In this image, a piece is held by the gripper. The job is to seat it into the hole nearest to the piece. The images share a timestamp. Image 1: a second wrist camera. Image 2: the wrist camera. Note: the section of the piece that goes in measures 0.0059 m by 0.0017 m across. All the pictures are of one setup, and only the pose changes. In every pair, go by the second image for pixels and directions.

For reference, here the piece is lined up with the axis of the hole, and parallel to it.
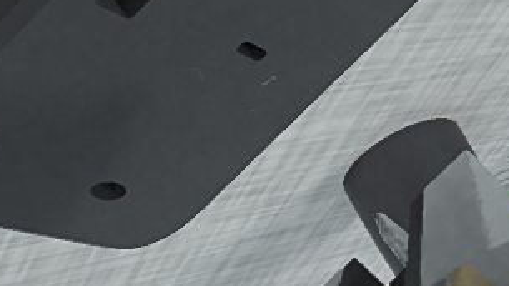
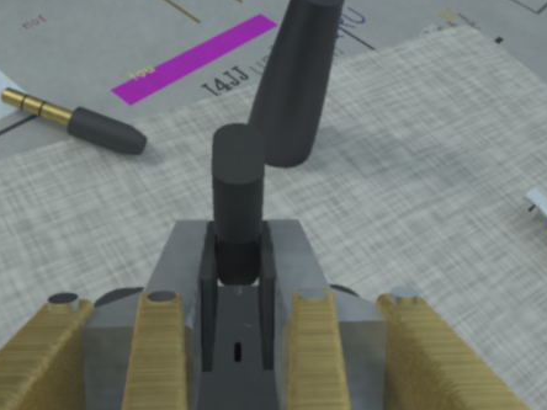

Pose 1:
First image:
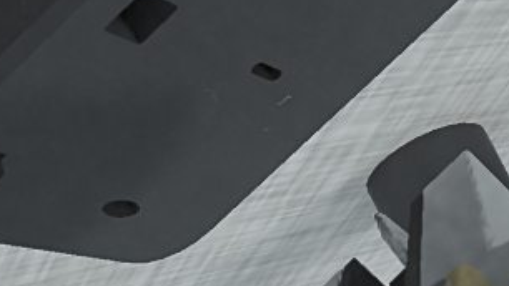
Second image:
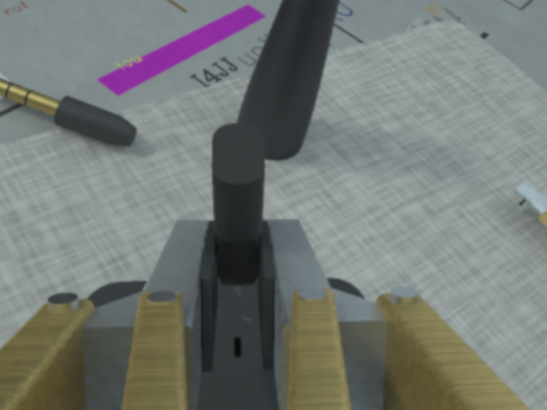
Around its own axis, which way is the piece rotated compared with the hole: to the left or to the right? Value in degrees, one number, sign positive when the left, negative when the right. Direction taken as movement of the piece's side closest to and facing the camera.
1
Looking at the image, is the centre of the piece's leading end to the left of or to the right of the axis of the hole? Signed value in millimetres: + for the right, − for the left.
-1.0
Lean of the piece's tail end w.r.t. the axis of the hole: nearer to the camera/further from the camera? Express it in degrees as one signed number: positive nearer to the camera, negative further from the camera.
0
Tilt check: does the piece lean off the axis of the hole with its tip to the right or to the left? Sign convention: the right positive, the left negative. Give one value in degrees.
2
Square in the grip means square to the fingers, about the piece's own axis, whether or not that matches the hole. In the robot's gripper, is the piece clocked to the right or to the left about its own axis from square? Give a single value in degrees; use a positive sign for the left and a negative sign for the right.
-1
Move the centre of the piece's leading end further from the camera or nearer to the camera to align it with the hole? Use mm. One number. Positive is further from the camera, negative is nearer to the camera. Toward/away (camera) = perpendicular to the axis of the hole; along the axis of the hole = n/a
-0.9
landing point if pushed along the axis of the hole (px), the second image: [234, 343]
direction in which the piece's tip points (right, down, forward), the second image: [-0.07, 0.69, 0.72]

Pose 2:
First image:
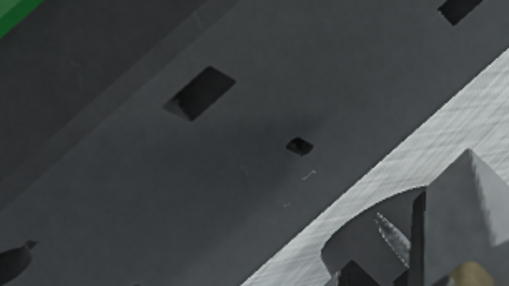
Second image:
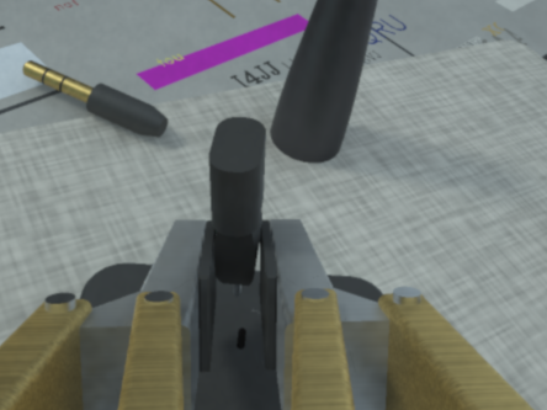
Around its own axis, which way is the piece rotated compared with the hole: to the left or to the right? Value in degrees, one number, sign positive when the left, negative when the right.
3
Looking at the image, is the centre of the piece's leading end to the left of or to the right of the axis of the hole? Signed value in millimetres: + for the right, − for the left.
-1.0
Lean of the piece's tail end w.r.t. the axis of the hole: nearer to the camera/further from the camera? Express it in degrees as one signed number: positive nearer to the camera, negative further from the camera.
0
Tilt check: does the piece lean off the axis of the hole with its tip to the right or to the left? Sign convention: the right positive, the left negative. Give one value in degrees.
0
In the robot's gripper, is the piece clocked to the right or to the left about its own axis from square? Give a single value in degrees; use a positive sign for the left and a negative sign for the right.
8
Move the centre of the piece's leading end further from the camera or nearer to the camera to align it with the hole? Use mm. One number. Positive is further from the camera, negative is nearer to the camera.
-5.1
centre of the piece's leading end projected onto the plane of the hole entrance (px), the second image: [237, 321]
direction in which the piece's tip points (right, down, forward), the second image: [-0.07, 0.74, 0.67]

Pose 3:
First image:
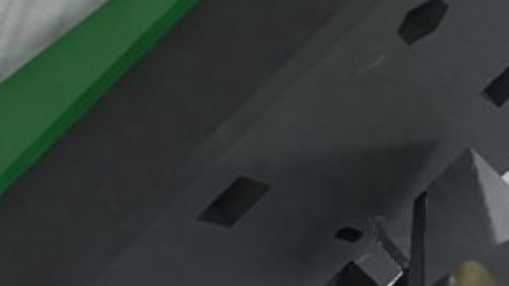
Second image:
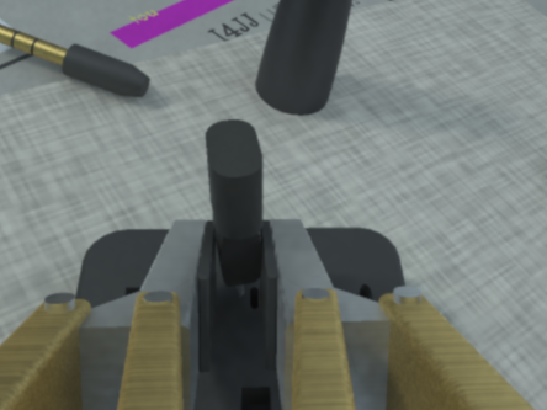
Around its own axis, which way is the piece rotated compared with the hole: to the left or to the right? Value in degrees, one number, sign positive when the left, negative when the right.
-10
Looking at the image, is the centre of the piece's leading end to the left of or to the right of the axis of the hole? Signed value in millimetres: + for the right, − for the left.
-3.6
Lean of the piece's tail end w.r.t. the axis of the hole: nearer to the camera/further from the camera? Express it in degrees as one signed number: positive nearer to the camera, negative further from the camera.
-2
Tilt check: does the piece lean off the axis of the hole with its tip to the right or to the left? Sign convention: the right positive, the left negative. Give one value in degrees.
2
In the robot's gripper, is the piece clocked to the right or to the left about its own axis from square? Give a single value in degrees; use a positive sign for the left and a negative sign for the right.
-9
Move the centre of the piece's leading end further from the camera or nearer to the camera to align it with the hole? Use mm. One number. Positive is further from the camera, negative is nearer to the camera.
-1.3
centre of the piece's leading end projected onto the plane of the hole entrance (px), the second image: [239, 293]
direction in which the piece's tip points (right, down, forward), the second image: [-0.04, 0.72, 0.69]
